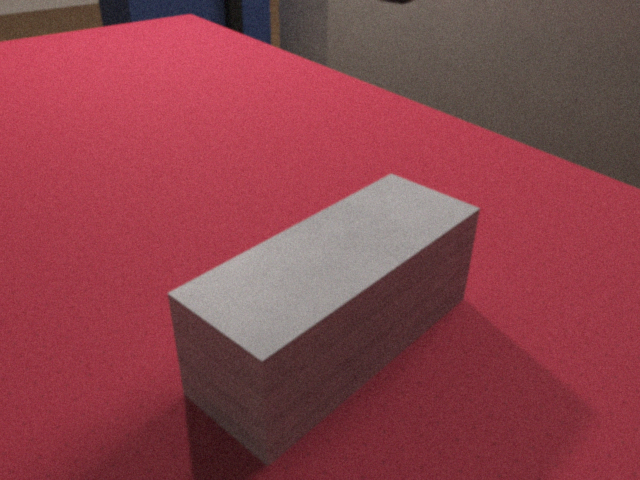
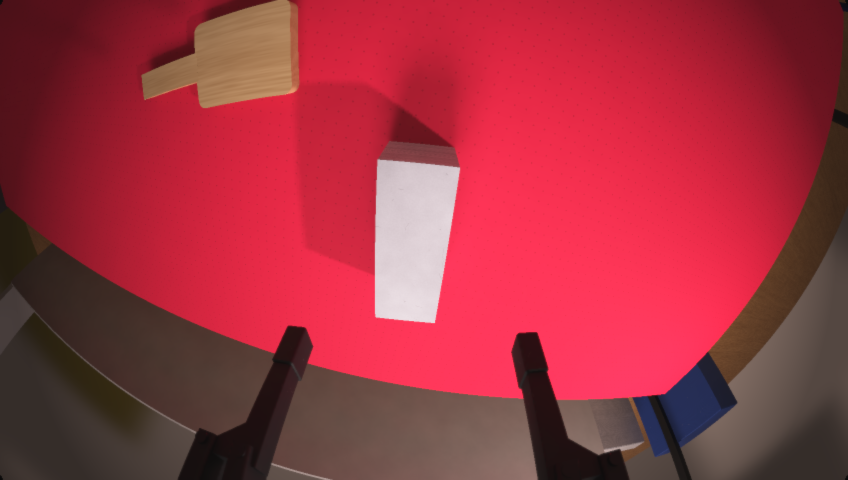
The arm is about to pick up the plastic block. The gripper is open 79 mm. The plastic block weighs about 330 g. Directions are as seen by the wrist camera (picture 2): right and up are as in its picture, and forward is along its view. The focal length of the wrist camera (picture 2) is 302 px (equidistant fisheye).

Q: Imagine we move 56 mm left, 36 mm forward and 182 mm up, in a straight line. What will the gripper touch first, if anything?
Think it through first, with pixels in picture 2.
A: Path of the gripper's tip: [409, 343] to [325, 11]
Height above the table: 158 mm to 35 mm
Nothing is in the way.
Answer: Nothing

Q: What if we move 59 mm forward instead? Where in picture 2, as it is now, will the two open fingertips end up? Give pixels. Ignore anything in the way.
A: [346, 306] and [483, 308]

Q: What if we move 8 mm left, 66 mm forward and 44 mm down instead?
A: [341, 368] and [466, 373]
